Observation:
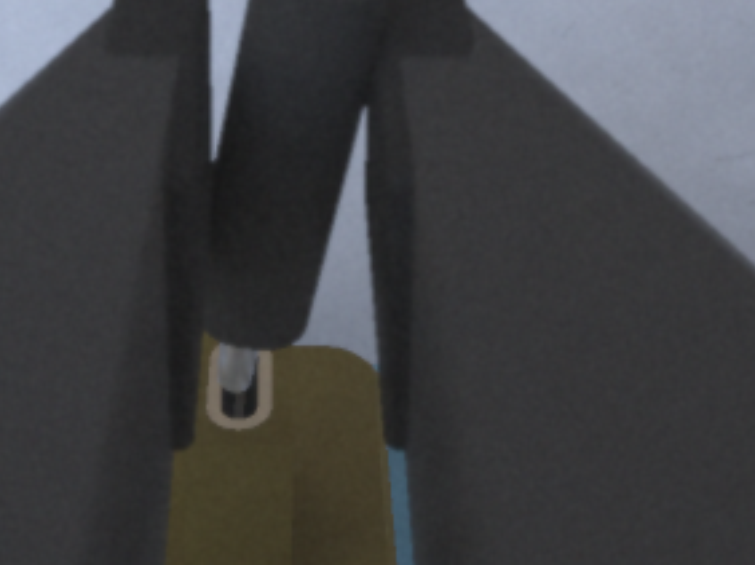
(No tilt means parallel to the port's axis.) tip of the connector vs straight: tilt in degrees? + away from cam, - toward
+10°
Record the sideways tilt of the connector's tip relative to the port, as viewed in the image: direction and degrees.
Left, 10°
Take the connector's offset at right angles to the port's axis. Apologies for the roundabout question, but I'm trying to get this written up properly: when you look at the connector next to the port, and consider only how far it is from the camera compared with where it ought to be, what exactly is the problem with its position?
It's too close to the camera
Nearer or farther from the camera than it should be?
nearer
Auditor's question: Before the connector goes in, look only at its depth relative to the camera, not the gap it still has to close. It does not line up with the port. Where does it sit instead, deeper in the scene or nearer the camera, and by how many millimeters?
Nearer the camera, 5.4 mm
